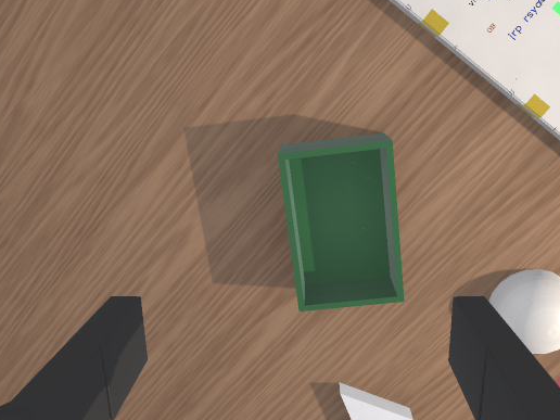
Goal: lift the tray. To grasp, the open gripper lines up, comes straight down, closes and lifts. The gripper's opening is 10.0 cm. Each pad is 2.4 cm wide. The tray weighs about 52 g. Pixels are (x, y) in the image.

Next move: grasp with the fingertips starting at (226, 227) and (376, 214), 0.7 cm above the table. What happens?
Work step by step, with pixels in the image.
Way in: a finger hits the tray at (393, 244).
Answer: A finger hits the tray on the way in.
